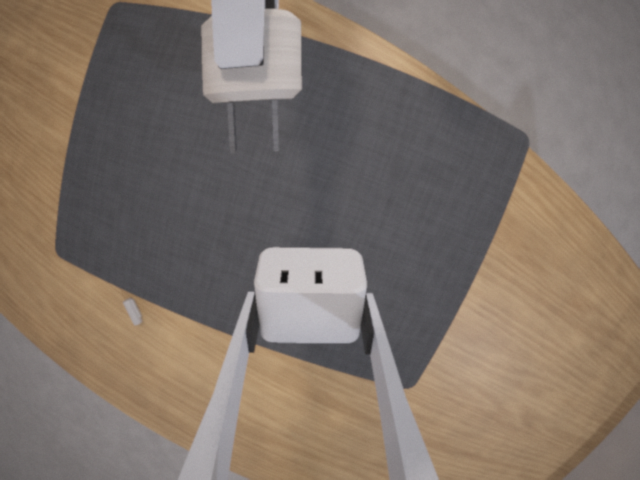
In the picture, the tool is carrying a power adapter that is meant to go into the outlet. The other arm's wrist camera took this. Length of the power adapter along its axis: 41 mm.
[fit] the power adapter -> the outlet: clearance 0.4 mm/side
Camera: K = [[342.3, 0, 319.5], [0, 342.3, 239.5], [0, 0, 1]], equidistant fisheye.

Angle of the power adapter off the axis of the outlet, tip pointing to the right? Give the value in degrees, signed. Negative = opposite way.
0.6

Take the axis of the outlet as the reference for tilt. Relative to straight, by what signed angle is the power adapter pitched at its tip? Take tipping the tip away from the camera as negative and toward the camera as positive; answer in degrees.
+10.8°

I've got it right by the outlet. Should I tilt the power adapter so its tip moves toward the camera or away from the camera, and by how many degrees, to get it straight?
Tip away from the camera, 10.8°

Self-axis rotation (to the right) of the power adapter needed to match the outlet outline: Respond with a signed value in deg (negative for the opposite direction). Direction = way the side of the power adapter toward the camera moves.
-7.6

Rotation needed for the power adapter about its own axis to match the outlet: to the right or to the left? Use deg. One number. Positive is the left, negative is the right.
7.6

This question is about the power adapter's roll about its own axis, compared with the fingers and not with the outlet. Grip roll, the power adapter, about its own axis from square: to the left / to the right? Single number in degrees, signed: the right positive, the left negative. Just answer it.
7.6
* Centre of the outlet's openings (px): [301, 276]
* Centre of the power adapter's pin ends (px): [254, 151]
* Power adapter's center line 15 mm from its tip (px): [252, 101]
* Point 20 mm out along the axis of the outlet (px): [301, 231]
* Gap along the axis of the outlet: 48.7 mm
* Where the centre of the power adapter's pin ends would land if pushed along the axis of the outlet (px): [264, 277]
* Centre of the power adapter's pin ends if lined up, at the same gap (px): [301, 150]
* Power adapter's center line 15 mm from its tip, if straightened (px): [252, 102]
